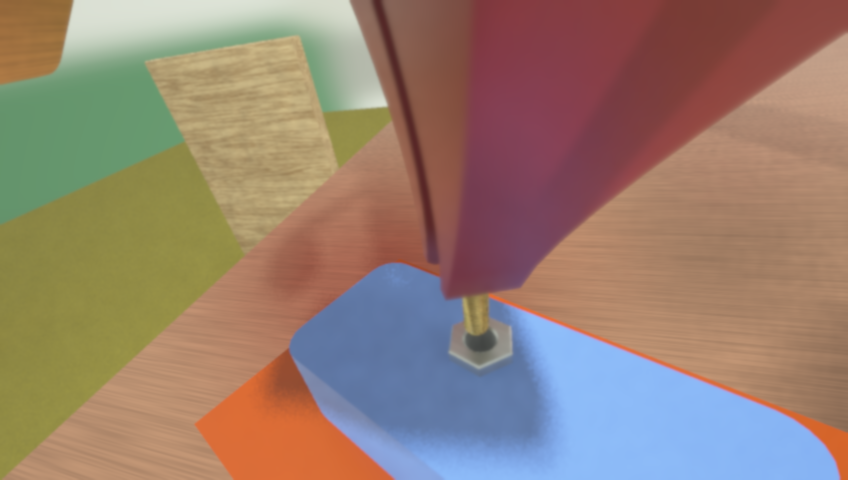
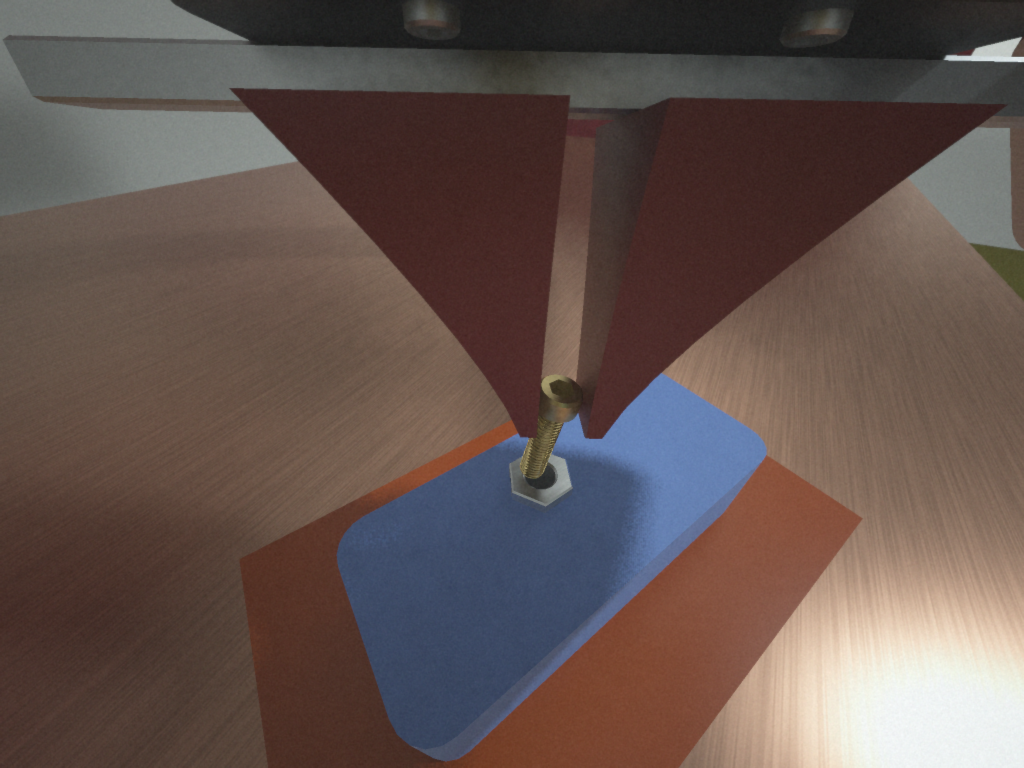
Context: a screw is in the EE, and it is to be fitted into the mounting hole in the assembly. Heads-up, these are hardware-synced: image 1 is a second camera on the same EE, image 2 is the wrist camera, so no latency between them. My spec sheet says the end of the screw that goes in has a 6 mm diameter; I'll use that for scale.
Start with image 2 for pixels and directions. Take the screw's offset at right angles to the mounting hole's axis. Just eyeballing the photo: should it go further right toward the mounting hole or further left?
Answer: It should go further right.

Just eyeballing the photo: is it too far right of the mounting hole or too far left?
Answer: It's too far left.

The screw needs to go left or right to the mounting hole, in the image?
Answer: Right

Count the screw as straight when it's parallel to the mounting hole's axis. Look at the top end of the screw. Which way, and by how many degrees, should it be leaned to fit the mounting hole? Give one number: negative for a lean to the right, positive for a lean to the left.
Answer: +10°

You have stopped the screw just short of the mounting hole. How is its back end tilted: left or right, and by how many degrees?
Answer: Right, 10°

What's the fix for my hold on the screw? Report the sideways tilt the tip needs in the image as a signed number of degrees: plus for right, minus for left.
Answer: 10°
